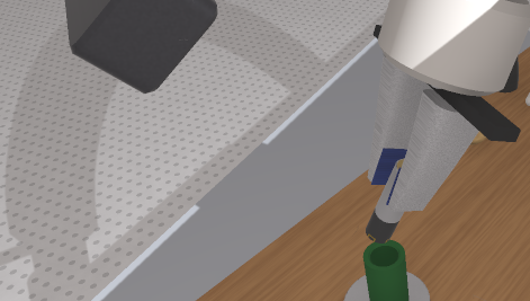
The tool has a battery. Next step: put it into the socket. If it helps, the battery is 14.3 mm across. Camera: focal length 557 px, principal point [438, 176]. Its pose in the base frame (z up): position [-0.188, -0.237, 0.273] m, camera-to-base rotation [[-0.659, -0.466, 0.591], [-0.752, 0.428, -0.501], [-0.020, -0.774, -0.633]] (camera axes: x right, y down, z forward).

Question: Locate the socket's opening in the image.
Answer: [384, 254]
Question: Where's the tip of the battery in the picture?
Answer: [378, 233]
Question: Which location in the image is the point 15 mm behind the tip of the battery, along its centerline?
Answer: [386, 215]
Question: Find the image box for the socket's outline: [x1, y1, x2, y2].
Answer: [370, 244, 398, 265]
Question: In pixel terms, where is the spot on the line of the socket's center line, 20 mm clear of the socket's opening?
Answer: [381, 228]
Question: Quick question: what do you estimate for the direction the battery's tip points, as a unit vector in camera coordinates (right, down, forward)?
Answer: [-0.37, 0.68, 0.63]
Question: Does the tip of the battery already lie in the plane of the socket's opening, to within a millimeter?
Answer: No
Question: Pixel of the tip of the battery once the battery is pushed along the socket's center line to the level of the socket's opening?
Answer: [381, 255]
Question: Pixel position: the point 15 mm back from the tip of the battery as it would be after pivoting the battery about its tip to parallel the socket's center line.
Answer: [375, 212]
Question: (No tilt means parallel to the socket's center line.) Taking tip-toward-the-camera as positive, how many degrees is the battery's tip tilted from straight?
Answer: -8 degrees
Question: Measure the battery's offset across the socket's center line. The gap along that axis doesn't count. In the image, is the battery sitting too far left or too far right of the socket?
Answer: Left
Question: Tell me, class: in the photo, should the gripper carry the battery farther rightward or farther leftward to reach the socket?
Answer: It should carry it farther rightward.
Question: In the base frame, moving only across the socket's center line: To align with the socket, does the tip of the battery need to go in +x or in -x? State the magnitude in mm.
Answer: -x, 0.4 mm
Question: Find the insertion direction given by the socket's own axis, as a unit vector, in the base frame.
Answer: [0.00, 0.00, -1.00]
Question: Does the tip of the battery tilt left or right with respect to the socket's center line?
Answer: Left
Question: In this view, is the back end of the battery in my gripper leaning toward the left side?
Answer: No
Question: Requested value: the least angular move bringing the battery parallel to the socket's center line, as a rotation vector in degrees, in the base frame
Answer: [-15, 18, 0]
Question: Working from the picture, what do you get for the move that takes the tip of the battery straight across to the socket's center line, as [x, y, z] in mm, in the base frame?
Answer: [-0.4, -1.9, 0.0]
